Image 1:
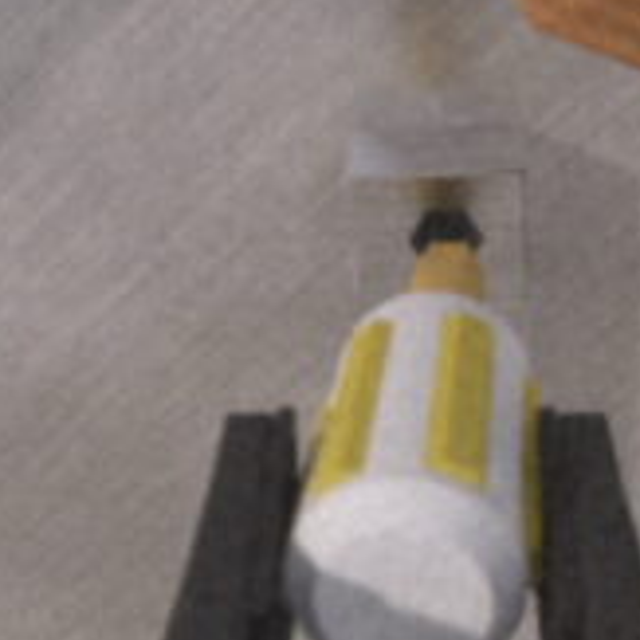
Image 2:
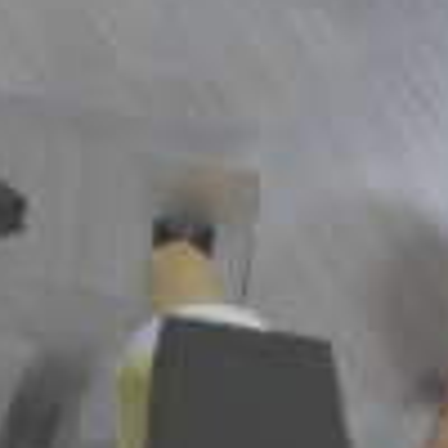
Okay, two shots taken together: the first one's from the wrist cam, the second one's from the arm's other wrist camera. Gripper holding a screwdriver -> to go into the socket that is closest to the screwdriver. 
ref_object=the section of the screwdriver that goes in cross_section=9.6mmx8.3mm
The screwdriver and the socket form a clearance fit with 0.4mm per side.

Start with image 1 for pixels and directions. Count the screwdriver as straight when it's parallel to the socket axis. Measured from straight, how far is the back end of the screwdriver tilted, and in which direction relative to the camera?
11°, toward the camera
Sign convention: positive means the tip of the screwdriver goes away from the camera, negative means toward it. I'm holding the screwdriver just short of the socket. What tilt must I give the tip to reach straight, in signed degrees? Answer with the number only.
-11
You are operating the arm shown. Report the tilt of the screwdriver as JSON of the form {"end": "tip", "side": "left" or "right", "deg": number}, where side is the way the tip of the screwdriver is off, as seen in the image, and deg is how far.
{"end": "tip", "side": "right", "deg": 4}
